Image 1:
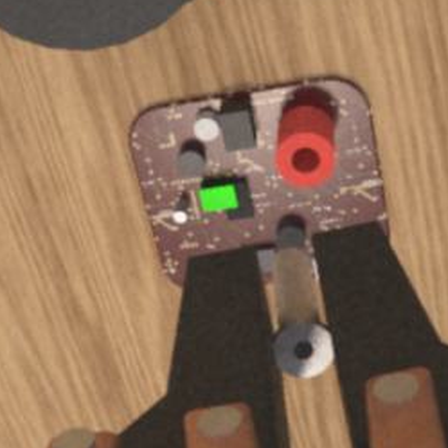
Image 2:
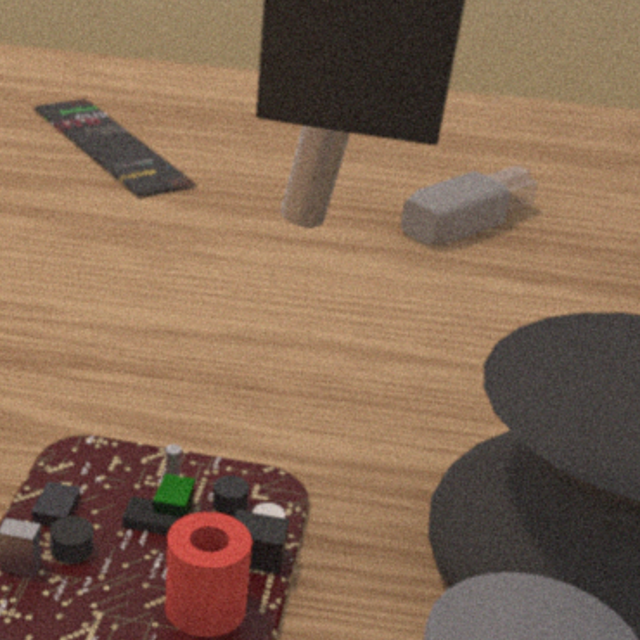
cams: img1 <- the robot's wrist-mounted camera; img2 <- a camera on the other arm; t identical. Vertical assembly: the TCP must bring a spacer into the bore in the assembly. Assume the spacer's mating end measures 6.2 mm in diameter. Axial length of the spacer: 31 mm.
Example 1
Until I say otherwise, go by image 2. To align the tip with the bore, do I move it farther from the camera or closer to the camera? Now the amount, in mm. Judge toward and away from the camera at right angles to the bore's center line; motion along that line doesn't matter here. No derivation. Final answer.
0.9 mm farther

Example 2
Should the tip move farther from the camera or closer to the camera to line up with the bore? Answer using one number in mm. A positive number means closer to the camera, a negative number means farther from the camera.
-0.9

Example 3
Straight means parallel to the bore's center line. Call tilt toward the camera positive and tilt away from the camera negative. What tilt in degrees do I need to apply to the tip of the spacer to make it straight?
+8°

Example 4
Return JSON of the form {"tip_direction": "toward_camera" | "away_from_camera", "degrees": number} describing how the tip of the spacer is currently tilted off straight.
{"tip_direction": "away_from_camera", "degrees": 8}

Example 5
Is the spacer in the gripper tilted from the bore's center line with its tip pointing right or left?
Left

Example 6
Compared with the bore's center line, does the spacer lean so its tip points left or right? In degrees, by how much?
8° left

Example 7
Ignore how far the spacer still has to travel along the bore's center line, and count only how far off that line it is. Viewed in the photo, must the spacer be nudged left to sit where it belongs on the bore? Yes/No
Yes
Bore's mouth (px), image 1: (305, 160)
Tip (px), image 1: (290, 265)
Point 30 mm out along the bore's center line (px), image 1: (304, 226)
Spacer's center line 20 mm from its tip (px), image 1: (298, 315)
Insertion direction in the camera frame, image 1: [0.11, -0.31, 0.94]
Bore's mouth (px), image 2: (209, 539)
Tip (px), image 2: (302, 214)
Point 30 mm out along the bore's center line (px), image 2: (219, 386)
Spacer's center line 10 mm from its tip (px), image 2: (320, 151)
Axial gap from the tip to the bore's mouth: 59.6 mm
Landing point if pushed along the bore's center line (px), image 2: (269, 547)
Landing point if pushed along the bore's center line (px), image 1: (295, 121)

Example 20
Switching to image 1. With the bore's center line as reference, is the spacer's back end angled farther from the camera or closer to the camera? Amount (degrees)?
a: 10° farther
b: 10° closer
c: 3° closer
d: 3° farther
b

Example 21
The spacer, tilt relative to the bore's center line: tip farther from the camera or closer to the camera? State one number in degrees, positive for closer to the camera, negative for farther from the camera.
-10
